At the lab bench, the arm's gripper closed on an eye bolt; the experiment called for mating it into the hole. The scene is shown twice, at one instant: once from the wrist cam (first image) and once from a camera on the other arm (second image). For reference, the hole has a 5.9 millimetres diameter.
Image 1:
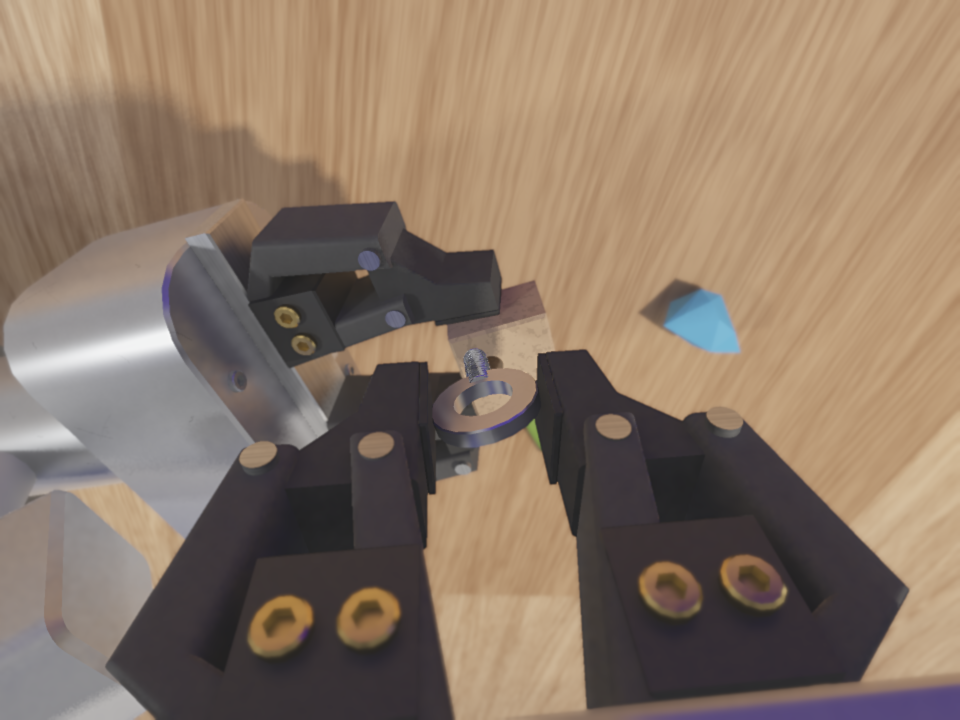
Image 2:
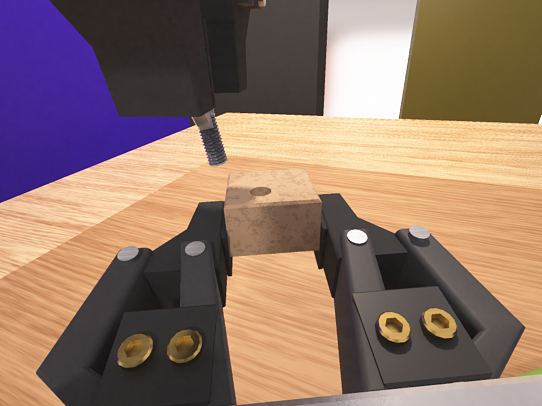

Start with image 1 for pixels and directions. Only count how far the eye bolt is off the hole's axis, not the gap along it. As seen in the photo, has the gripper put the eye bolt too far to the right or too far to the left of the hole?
It has put it too far to the left.
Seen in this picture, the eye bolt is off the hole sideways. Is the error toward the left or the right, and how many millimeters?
Toward the left, 3.2 mm
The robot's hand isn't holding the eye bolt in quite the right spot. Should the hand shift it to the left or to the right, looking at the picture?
It should shift it to the right.
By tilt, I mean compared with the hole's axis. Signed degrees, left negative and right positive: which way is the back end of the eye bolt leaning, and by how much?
+3°
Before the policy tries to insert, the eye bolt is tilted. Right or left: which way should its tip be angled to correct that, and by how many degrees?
Right, 3 degrees
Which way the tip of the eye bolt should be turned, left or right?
It should be turned to the right.
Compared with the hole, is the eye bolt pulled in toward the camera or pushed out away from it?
Pulled in
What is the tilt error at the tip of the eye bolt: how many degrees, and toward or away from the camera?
10° away from the camera
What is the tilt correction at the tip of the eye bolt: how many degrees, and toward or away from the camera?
10° toward the camera
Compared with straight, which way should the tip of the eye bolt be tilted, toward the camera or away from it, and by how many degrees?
Toward the camera, 10°
